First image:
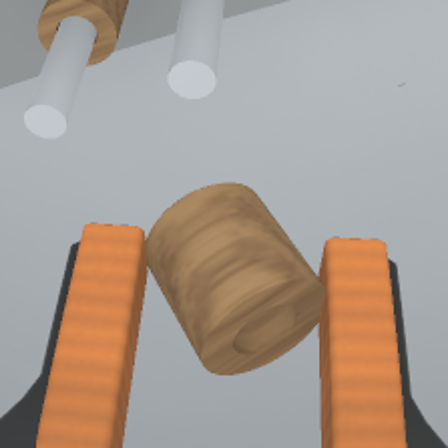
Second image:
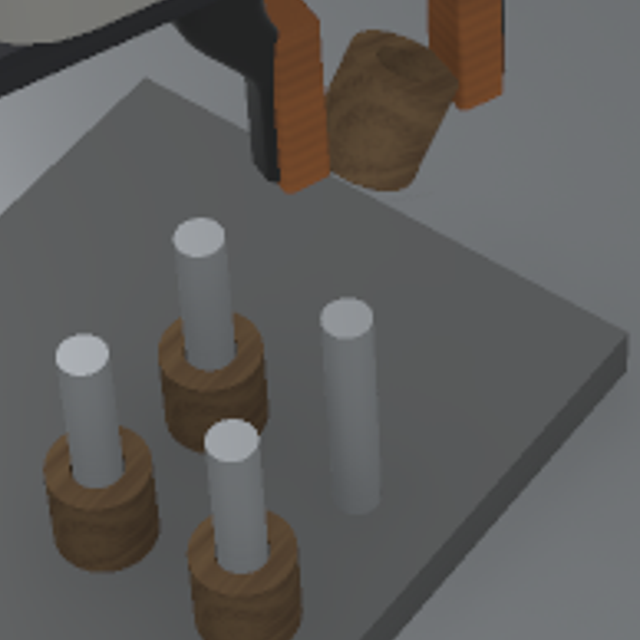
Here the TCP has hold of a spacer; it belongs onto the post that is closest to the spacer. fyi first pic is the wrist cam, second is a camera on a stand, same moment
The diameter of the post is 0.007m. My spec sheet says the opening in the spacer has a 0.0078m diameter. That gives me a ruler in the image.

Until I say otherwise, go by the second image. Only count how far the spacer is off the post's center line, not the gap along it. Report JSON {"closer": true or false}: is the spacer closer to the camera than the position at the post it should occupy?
{"closer": false}
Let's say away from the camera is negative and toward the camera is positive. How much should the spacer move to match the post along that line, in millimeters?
+2.8 mm
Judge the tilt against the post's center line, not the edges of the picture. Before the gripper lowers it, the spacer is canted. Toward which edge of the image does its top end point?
Right
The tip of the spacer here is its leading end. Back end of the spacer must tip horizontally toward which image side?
Left
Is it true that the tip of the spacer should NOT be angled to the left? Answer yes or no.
yes
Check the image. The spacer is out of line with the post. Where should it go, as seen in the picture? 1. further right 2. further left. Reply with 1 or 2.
2
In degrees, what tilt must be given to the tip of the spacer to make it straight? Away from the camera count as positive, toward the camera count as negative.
+17°
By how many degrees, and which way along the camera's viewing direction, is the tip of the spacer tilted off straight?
17° toward the camera
